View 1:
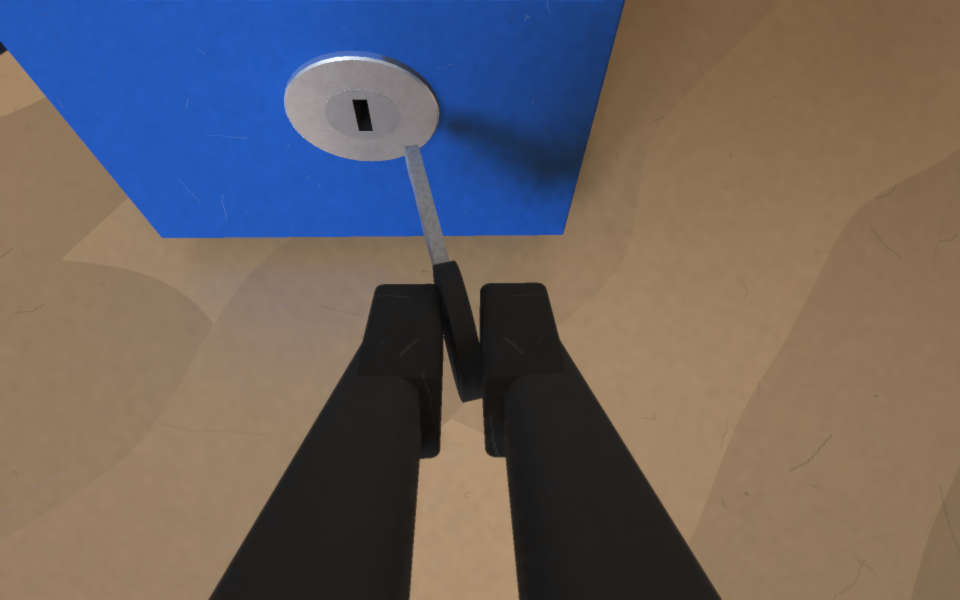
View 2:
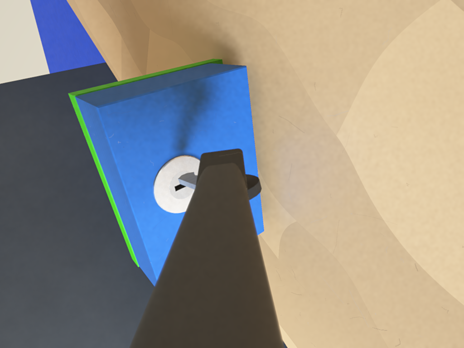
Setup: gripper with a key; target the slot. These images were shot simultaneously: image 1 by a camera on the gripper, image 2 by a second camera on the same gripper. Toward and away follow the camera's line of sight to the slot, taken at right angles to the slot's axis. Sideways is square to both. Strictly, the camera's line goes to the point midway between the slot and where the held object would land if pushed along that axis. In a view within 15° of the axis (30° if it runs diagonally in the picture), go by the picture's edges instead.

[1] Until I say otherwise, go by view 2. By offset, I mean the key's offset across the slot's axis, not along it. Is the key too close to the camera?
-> Yes.
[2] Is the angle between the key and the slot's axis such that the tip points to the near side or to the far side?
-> Far side
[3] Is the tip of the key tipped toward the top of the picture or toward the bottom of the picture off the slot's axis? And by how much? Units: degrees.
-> 5° down
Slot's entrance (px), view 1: (362, 115)
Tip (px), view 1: (410, 150)
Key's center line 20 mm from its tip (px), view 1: (432, 236)
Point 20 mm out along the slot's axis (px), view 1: (357, 200)
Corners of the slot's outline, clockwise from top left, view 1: (352, 99), (367, 99), (373, 130), (359, 130)
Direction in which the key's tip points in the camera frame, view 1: [-0.24, -0.85, 0.46]
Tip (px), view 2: (185, 176)
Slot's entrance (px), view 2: (183, 185)
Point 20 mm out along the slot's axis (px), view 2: (205, 199)
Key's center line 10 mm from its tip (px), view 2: (194, 179)
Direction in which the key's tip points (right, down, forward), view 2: [-0.52, -0.13, 0.84]
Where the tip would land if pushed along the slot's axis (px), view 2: (174, 169)
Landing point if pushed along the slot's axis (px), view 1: (411, 106)
